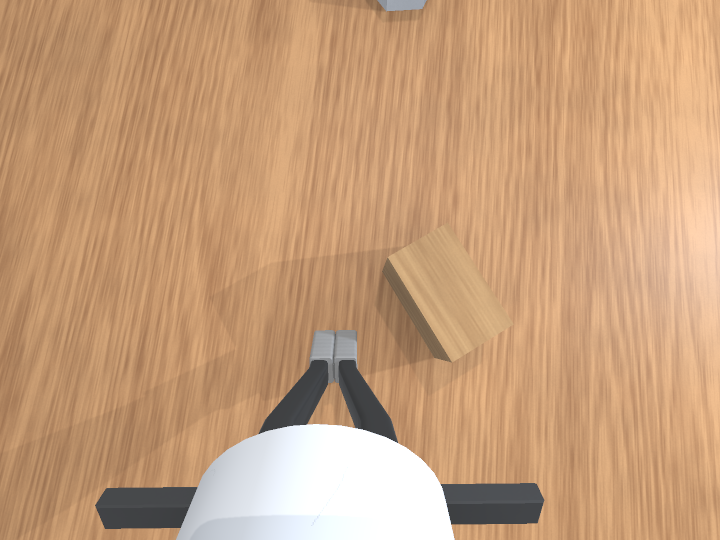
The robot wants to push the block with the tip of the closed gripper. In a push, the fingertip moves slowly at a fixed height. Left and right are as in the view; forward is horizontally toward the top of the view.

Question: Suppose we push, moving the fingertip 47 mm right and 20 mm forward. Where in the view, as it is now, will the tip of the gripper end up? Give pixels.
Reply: [430, 300]

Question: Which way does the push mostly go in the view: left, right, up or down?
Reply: right

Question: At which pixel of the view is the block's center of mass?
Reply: [440, 294]

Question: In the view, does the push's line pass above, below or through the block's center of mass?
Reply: Through it

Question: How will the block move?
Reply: It slides along with almost no turn.
